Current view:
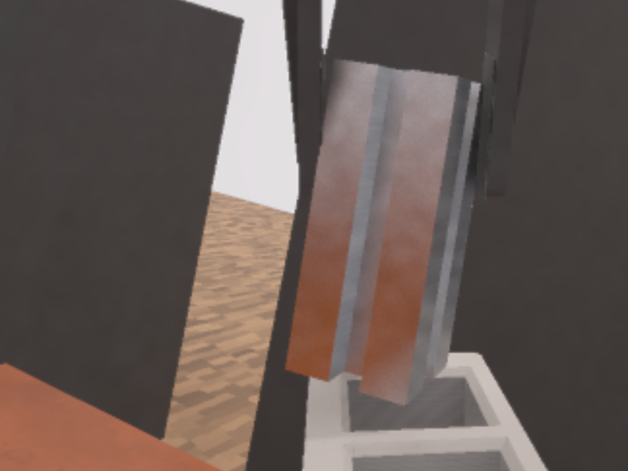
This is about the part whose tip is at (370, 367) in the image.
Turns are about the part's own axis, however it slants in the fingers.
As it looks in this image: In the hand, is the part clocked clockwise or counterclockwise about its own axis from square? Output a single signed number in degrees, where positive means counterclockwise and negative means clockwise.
-27
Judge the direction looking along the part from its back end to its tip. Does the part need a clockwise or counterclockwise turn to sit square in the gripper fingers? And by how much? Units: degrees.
counterclockwise, 27 deg
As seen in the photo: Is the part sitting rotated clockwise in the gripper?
yes
